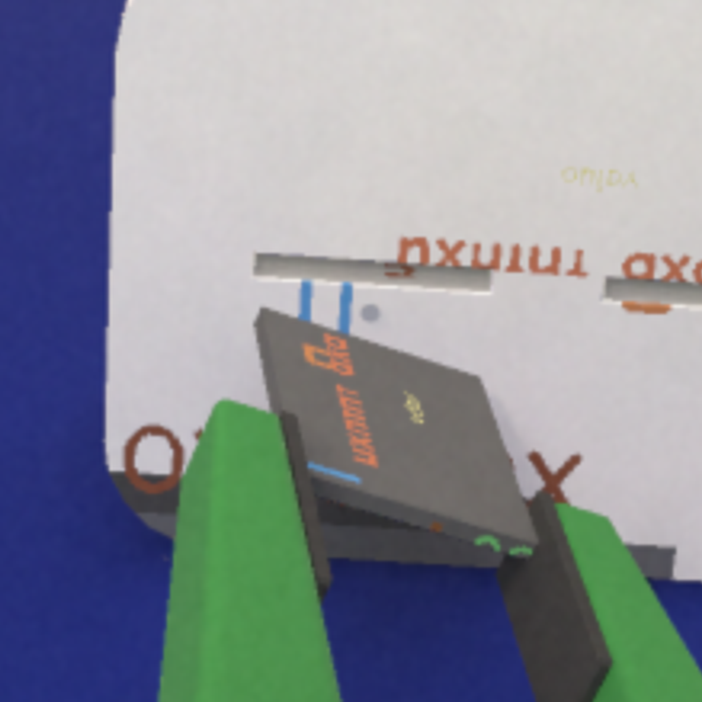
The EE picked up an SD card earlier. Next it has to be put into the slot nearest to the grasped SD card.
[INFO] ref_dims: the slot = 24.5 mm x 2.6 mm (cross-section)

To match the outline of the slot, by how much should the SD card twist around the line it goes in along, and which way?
Anticlockwise, 19°.
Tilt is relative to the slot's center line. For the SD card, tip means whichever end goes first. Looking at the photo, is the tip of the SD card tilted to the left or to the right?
To the left.
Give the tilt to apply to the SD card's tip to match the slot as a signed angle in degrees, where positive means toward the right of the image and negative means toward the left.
+8°
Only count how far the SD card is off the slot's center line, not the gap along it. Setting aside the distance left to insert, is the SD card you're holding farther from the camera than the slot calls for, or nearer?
Farther
